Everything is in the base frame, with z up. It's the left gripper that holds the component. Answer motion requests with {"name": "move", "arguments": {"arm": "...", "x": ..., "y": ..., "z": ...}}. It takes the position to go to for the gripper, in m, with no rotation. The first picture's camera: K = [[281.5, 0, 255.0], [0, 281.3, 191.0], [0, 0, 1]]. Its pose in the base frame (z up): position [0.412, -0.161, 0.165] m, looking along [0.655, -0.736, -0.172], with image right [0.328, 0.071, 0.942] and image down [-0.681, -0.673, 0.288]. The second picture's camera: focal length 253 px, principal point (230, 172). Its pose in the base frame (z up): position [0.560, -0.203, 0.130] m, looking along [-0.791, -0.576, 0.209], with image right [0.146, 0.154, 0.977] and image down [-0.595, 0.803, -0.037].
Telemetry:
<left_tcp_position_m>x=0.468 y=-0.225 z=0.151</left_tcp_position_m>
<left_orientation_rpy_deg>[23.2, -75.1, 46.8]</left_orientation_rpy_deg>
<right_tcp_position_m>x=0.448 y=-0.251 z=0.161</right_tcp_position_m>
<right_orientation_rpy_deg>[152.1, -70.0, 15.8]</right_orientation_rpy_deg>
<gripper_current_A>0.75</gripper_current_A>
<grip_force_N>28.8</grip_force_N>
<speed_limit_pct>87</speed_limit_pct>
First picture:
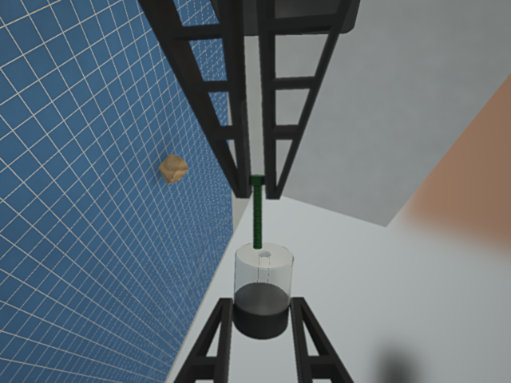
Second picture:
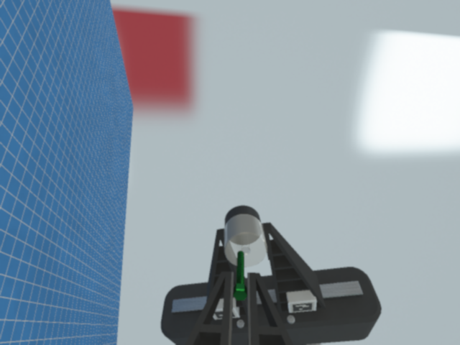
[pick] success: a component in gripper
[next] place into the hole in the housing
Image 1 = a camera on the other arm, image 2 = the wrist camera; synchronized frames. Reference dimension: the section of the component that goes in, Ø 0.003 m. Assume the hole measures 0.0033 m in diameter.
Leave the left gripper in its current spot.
{"name": "move", "arguments": {"arm": "left", "x": 0.468, "y": -0.225, "z": 0.151}}
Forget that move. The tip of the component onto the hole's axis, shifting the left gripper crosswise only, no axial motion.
{"name": "move", "arguments": {"arm": "left", "x": 0.468, "y": -0.225, "z": 0.153}}
